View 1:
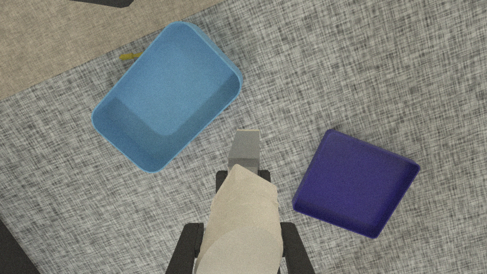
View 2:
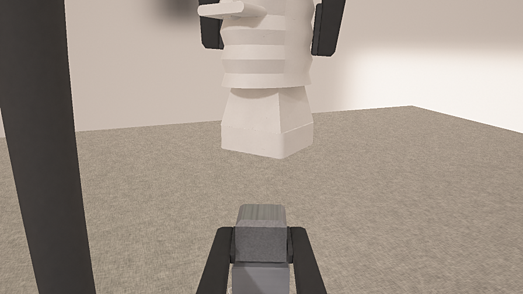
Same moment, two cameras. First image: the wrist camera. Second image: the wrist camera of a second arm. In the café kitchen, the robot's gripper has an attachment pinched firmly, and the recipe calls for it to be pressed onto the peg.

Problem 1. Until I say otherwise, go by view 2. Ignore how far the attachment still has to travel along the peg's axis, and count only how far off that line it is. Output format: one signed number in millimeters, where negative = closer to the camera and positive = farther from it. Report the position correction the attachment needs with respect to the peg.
-3.2

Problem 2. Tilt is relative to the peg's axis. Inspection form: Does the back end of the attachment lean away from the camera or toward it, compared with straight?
The back end leans 2° toward the camera.

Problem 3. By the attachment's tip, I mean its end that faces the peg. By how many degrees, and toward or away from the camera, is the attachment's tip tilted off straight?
2 degrees, away from the camera.

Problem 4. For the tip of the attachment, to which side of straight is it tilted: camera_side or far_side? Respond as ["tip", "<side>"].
["tip", "far_side"]

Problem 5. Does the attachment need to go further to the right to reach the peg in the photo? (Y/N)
N
